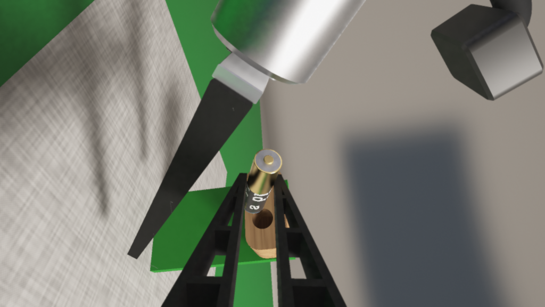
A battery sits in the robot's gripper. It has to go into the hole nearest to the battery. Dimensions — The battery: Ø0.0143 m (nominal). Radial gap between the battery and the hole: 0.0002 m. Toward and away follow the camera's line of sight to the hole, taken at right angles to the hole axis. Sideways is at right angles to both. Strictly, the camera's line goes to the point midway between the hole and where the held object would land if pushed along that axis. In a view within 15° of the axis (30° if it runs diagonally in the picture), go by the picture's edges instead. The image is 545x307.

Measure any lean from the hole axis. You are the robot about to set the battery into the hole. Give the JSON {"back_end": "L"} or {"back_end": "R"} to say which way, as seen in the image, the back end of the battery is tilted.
{"back_end": "R"}
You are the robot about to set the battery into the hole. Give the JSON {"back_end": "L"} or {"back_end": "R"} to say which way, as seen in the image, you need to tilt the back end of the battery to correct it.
{"back_end": "L"}
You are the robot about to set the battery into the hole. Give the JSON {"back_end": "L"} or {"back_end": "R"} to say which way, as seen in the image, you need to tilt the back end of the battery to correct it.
{"back_end": "L"}
